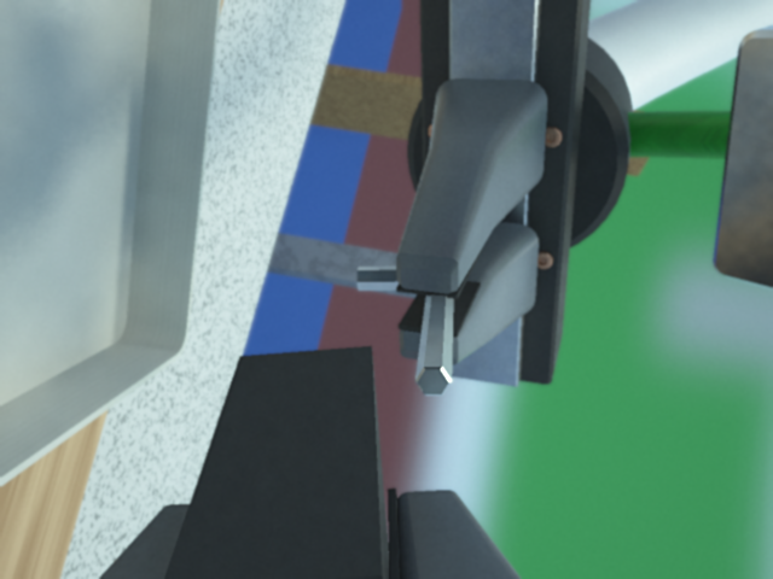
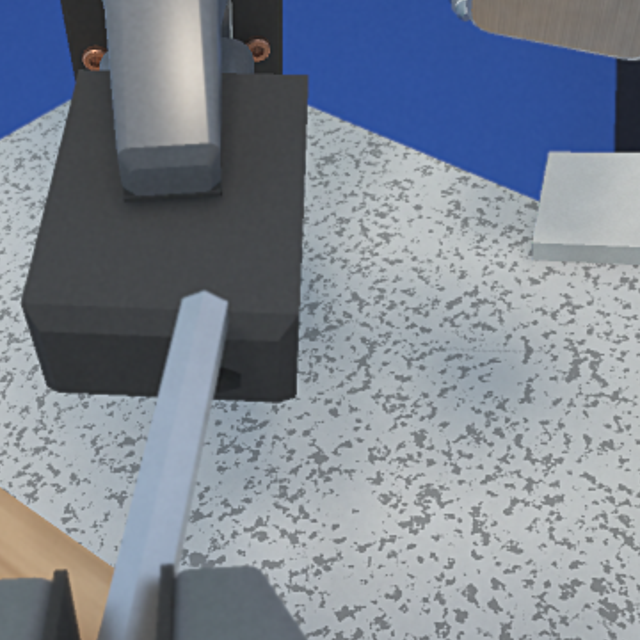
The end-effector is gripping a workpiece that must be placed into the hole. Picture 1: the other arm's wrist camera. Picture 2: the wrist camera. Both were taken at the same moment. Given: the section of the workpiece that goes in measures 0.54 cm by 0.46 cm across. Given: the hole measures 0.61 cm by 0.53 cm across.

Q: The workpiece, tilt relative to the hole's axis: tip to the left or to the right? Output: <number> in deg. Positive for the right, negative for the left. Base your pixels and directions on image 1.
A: -8
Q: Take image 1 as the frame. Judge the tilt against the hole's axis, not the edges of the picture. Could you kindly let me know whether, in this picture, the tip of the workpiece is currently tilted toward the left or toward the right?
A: The tip is tilted toward the left.
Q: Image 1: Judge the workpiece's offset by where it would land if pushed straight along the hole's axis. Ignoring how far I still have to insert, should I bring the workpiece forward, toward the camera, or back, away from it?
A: I should bring it back.
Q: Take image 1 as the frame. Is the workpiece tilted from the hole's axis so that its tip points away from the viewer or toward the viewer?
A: toward
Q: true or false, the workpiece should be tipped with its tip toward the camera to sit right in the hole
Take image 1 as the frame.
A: false
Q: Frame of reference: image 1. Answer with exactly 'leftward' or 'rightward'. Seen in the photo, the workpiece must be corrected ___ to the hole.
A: leftward
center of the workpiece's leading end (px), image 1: (433, 382)
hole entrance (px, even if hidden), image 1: (300, 404)
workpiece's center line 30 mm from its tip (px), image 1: (438, 311)
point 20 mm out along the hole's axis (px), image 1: (309, 341)
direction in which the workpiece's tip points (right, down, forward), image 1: [-0.10, 0.31, -0.94]
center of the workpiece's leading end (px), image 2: (206, 307)
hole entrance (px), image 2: (218, 379)
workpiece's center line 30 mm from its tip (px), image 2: (148, 564)
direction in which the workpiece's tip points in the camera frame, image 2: [0.14, -0.69, 0.71]
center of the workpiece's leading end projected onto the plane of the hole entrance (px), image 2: (209, 280)
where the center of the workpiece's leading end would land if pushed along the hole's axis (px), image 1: (435, 394)
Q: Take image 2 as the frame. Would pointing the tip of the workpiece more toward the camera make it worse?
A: No
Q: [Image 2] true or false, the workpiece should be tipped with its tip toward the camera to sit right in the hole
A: true
